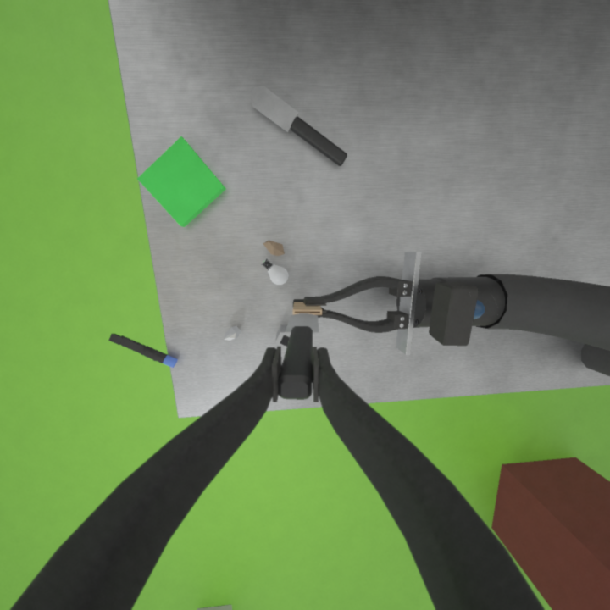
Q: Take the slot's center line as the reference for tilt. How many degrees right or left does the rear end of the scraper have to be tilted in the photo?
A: 2° right.

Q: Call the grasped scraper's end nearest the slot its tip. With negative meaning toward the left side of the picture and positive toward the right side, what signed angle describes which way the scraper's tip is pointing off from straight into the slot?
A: +2°

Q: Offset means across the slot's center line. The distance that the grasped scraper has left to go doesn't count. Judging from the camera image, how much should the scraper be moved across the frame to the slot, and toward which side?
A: 2.7 mm toward the right

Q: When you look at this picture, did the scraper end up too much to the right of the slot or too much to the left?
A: left

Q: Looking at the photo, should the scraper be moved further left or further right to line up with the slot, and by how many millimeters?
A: Further right, 2.7 mm
